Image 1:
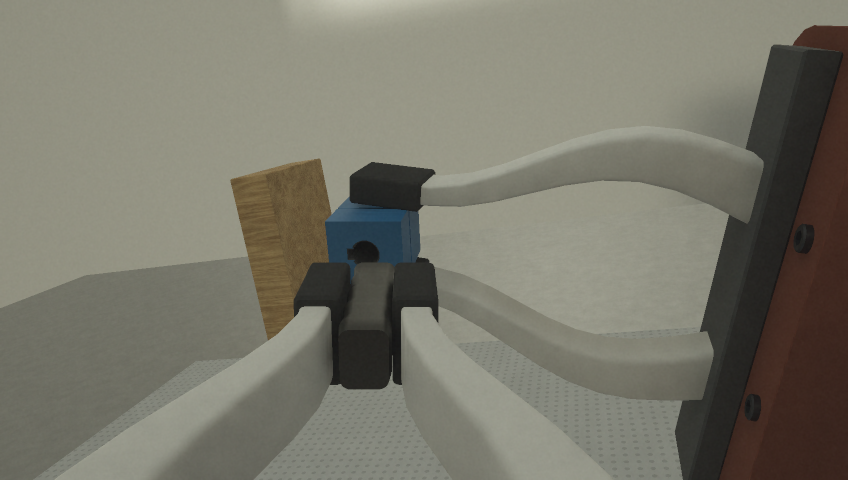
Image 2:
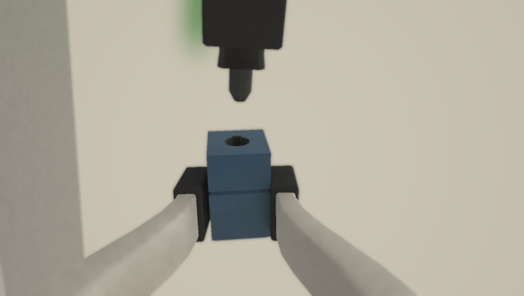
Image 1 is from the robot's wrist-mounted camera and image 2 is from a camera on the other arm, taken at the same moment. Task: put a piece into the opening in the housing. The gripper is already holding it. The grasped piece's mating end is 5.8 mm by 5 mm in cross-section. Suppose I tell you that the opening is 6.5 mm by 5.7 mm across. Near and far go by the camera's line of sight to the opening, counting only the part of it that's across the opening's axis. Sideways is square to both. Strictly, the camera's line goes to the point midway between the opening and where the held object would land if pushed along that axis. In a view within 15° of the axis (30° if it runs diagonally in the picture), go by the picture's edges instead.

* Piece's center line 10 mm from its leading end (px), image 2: (241, 54)

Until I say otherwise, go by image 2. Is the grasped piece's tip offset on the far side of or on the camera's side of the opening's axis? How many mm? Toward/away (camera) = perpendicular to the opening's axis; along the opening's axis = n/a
5.3 mm to the camera's side

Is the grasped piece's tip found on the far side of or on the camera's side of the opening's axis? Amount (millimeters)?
5.3 mm to the camera's side
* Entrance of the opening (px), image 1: (365, 254)

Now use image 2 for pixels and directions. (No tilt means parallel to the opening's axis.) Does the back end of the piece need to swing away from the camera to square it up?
Yes

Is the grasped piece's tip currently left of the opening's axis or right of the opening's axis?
Right
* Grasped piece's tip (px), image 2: (239, 99)
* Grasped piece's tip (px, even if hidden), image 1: (377, 273)
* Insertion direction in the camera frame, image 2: [0.00, 0.92, 0.40]
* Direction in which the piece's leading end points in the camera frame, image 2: [-0.07, 0.84, 0.54]
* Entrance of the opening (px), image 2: (237, 141)

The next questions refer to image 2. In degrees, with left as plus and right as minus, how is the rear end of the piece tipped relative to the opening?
-3°
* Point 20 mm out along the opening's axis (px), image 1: (339, 292)
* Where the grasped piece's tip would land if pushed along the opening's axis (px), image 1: (389, 251)

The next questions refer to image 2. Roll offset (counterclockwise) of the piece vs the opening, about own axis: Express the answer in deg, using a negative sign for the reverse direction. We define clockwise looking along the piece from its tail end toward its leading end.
-3

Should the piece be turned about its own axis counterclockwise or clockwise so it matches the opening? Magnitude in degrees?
3° counterclockwise
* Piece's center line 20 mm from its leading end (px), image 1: (371, 313)
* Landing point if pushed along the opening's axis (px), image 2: (241, 149)
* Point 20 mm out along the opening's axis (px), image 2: (234, 58)
